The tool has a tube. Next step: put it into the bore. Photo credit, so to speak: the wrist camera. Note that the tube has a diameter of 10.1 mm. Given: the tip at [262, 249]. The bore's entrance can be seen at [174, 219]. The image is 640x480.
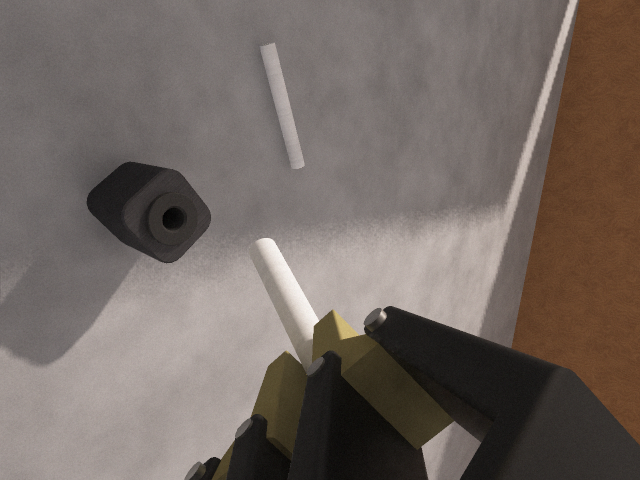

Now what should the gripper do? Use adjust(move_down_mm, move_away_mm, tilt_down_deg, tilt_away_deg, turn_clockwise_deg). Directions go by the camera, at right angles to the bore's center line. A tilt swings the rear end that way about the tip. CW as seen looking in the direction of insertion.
adjust(0.2, 4.0, -29, 7, 0)
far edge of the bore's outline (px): [184, 222]
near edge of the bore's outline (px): [164, 216]
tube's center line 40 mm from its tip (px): [306, 333]
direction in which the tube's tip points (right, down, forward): [-0.42, -0.60, 0.68]
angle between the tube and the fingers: 38°
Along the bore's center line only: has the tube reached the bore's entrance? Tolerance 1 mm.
no
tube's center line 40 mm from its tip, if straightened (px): [349, 279]
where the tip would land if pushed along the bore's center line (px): [167, 216]
